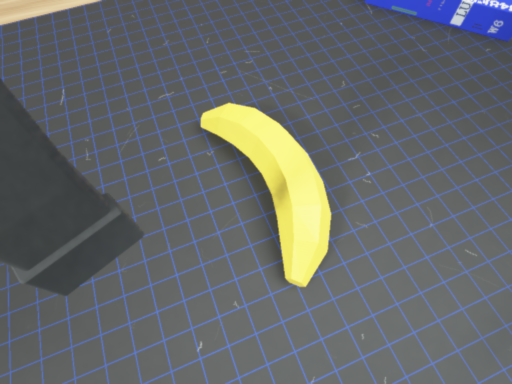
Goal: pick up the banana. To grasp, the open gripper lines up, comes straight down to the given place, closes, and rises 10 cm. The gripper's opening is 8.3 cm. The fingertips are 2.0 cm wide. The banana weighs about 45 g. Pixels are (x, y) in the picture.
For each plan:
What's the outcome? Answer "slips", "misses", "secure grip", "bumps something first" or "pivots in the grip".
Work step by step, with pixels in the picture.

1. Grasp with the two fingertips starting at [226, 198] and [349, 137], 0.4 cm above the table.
Way in: clear.
The fingers overlap it by 2.0 cm from their tips.
Width at the pads: 2.9 cm
Once gripped, the pads press on it head-on.
Weight: about 45 g
Center of mass: [275, 169], 0.6 cm horizontally from the middle of where it's gripped
The pads can hold that.
Answer: secure grip
